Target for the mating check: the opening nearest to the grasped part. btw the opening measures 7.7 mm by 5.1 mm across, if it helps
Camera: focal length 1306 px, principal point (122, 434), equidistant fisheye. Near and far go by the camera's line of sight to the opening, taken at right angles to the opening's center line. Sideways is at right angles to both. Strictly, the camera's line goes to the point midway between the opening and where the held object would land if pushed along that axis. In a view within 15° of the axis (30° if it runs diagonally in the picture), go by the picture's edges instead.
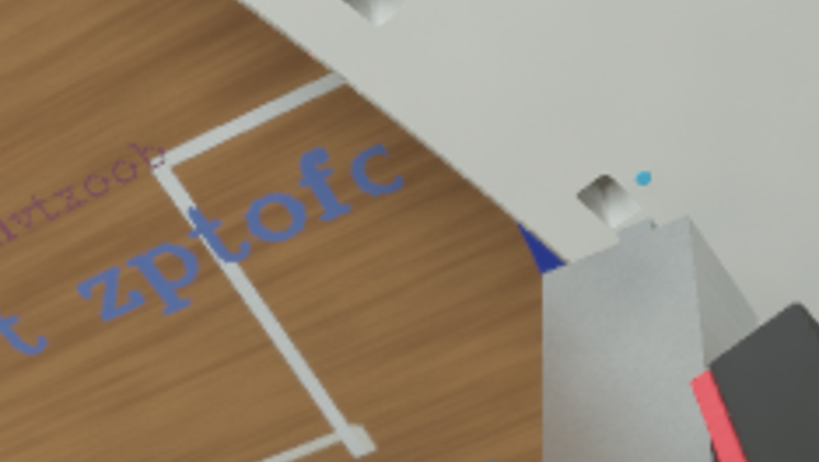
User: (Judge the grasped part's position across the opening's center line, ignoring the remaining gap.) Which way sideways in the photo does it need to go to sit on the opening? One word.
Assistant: left
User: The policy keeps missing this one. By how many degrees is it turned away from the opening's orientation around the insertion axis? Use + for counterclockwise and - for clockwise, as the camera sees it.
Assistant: -8°
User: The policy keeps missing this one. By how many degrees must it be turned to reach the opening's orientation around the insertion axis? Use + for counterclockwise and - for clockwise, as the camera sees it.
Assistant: 8°
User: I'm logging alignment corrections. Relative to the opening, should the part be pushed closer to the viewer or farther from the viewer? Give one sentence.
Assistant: It should be pushed farther from the viewer.
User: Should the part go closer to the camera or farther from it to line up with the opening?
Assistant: Farther
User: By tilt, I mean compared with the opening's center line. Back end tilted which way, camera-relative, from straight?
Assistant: Away from the camera.
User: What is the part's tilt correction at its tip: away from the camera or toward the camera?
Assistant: The tip needs 2° away from the camera.
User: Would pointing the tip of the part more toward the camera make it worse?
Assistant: Yes
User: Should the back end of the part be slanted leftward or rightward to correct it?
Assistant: It should be slanted rightward.
